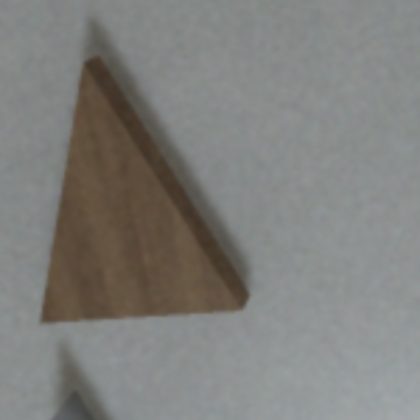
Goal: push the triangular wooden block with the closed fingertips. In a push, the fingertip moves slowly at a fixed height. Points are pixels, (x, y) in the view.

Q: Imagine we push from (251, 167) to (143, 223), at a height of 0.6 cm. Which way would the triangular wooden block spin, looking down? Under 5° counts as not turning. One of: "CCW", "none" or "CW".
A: none
